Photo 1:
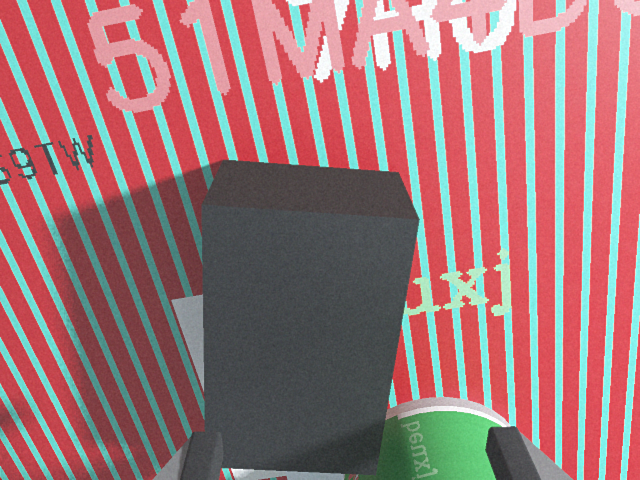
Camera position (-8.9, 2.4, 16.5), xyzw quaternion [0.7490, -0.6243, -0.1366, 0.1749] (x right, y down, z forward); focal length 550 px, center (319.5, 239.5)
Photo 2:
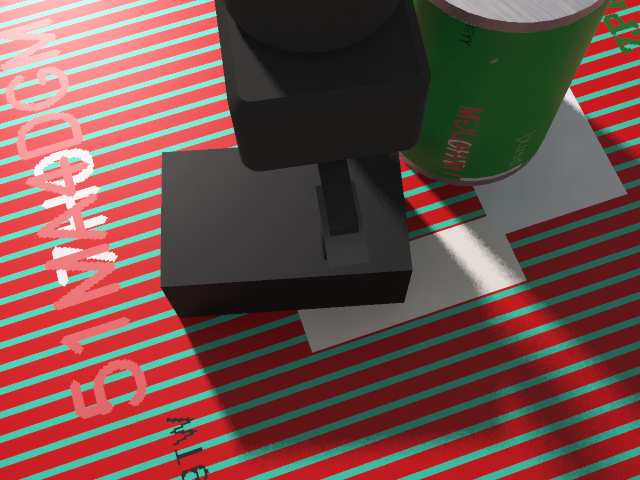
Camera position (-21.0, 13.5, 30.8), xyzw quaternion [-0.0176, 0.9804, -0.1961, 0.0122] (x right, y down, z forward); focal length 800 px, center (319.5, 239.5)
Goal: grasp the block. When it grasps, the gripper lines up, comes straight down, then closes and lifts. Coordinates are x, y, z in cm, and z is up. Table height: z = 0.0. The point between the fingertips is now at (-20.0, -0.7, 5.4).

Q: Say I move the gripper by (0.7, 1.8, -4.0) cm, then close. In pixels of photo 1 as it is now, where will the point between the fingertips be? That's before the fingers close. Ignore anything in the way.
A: (298, 326)

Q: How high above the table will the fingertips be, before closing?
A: 1.4 cm

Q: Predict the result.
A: It's held firmly, and lifts cleanly.
